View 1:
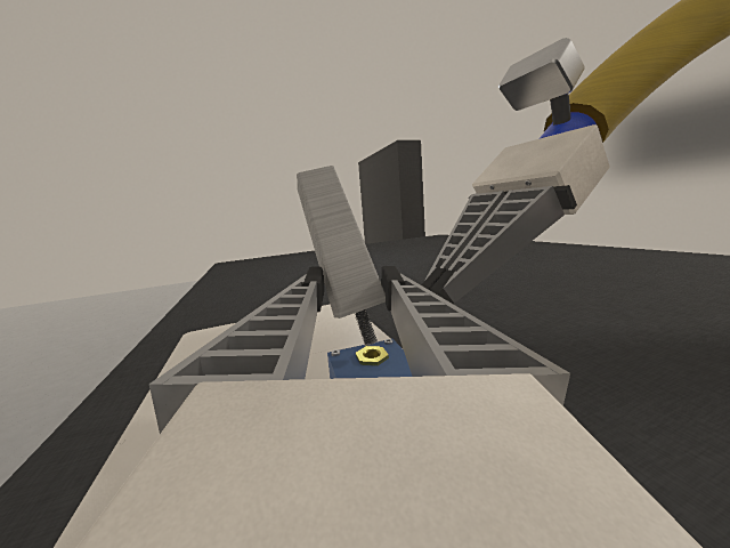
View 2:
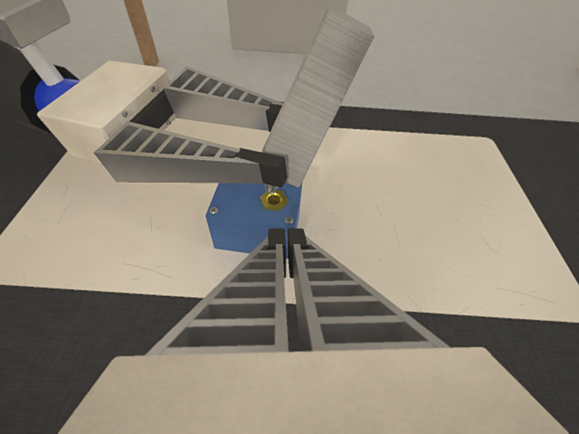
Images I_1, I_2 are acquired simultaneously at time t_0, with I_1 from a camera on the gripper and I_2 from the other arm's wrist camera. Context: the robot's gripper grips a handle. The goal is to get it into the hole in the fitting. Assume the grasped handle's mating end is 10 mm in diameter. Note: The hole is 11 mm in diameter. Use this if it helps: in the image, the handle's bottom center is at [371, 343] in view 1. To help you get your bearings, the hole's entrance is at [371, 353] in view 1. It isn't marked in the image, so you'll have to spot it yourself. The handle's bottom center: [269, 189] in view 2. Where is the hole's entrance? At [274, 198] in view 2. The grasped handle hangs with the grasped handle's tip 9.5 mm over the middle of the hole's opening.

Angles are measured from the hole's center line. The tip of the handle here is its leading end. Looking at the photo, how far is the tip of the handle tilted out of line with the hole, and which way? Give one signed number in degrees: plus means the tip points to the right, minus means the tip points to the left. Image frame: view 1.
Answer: 15°
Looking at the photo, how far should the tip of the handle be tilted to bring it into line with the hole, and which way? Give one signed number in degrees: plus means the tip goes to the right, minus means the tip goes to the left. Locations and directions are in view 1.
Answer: -15°
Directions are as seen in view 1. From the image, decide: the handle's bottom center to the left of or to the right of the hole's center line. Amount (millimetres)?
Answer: right, 0.2 mm
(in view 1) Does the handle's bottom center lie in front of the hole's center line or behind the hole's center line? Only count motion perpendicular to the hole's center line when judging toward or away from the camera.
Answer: in front
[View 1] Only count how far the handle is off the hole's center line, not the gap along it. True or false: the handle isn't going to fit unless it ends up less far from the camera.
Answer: False
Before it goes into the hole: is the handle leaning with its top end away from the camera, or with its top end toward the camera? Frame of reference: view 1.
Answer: away
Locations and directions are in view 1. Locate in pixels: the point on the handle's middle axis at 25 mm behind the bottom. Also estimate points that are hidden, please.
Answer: [359, 307]
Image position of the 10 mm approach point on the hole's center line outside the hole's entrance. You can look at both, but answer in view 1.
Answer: [370, 340]
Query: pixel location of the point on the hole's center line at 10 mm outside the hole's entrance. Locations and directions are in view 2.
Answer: [274, 190]
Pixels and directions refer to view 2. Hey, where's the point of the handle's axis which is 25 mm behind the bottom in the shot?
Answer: [281, 164]
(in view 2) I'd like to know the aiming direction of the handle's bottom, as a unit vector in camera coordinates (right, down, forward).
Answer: [-0.39, 0.67, 0.64]
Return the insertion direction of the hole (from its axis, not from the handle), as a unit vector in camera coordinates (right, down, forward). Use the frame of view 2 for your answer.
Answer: [-0.04, 0.63, 0.78]
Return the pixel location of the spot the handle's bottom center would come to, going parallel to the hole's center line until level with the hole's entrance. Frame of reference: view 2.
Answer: [270, 197]
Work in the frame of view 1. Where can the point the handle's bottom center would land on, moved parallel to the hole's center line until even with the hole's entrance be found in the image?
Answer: [372, 356]
